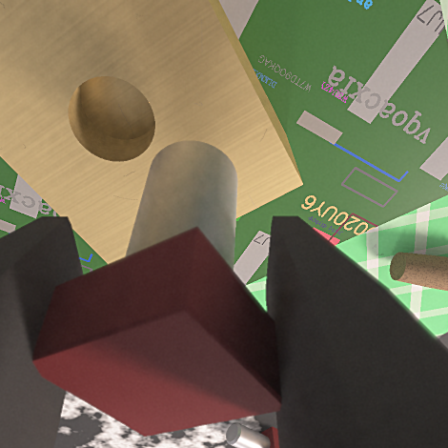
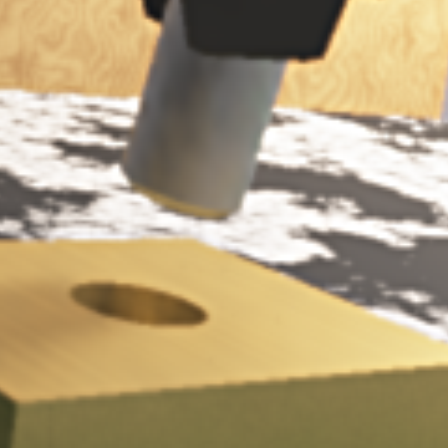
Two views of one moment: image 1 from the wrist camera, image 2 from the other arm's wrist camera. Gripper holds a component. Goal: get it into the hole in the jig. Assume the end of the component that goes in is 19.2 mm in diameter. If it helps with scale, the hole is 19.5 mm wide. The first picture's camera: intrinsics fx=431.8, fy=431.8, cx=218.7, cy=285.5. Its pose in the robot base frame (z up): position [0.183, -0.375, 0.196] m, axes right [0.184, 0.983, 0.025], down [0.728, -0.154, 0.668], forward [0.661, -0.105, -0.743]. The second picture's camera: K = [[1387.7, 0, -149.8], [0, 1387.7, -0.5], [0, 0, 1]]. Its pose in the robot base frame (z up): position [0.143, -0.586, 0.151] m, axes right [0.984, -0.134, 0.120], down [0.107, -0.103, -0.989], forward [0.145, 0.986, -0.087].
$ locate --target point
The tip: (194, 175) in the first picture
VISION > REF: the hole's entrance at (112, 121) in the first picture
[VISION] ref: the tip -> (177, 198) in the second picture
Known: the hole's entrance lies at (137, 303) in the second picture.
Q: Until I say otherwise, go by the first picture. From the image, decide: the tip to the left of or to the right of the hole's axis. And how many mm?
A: 19.9 mm right
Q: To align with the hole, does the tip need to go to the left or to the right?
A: left
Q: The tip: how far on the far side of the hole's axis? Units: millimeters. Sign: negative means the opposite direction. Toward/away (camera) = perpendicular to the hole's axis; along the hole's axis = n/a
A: 1.6
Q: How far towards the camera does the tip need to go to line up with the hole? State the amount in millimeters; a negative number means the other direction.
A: 1.6
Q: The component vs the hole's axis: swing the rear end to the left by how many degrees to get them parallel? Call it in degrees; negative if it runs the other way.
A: -2
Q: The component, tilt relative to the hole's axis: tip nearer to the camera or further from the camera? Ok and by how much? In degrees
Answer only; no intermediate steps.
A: 8° nearer
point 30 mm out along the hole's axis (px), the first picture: (85, 187)
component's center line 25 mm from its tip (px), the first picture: (181, 256)
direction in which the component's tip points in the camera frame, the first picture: [0.06, -0.76, 0.65]
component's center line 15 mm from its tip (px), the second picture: (205, 105)
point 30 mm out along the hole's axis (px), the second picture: (167, 93)
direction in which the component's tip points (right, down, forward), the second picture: [-0.24, 0.95, 0.17]
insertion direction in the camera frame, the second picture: [-0.12, 0.99, 0.09]
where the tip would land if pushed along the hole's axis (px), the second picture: (166, 273)
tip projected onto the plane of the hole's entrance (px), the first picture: (195, 151)
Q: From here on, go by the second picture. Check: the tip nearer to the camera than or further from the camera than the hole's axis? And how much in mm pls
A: 19.7 mm further
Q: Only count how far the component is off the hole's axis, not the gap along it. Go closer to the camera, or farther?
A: Closer.
